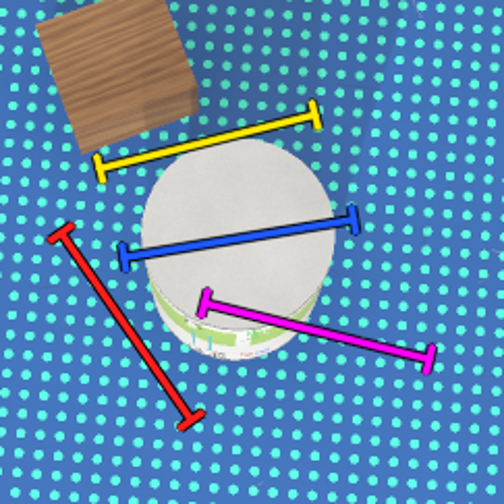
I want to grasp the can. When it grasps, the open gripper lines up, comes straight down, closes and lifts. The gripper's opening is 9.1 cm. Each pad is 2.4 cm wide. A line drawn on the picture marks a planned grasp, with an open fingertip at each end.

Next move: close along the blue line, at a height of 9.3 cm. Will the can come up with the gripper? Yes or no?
Yes
